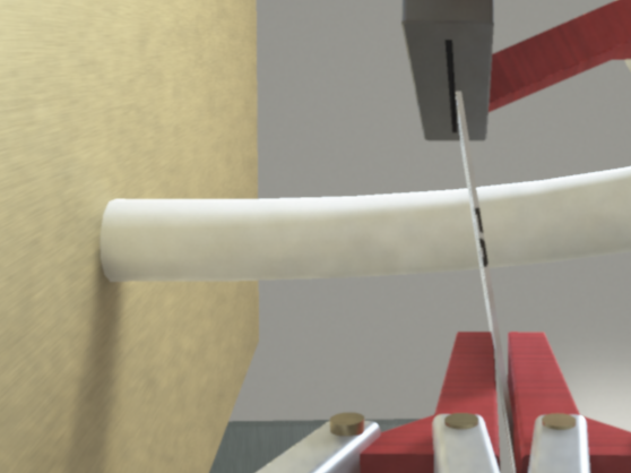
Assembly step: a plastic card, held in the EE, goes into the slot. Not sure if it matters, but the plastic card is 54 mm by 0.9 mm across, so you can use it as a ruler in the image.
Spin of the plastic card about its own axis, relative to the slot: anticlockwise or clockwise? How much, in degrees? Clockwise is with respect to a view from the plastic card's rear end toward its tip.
1 degree anticlockwise
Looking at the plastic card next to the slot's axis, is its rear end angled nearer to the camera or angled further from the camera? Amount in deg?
6 degrees further
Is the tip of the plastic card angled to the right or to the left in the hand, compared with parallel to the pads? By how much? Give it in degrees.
9 degrees left
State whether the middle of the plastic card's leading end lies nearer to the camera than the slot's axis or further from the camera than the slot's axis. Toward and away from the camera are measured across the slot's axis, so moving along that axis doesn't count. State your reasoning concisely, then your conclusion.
Tip at [460, 122], slot at [452, 93]
Gap along the axis ≈ 6.9 mm
Pushed straight in, it lands at [461, 88]
Its miss has a component of 4.9 px nearer to the camera
Scale that way ≈ 1.7 px/mm
Offset = 4.9 / 1.7 = 2.9 mm
=> Nearer
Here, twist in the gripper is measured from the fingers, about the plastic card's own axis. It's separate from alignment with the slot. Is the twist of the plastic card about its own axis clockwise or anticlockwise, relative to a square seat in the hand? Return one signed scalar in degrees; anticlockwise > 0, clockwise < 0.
-1
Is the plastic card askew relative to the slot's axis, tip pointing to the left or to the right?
Left
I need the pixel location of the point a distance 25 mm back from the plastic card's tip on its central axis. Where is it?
[480, 247]
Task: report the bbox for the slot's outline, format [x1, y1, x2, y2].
[445, 42, 457, 131]
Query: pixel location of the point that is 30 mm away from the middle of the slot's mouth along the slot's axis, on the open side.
[450, 240]
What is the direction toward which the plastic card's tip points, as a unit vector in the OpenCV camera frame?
[-0.15, -0.98, 0.09]
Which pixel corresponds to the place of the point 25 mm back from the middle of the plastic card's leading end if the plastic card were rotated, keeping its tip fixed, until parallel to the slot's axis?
[459, 247]
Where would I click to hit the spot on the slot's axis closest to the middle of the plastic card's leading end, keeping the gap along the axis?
[451, 126]
